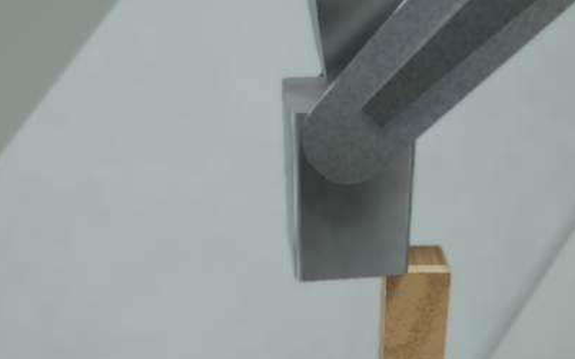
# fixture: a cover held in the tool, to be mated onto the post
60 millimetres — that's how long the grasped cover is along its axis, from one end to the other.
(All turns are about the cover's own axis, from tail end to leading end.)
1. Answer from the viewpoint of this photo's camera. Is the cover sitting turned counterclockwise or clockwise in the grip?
Counterclockwise

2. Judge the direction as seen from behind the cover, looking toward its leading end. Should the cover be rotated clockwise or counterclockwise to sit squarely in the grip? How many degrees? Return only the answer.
Clockwise, 7 degrees

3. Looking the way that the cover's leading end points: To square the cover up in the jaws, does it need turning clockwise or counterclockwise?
Clockwise

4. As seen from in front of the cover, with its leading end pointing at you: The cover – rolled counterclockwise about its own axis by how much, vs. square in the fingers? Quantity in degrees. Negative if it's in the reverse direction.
-7
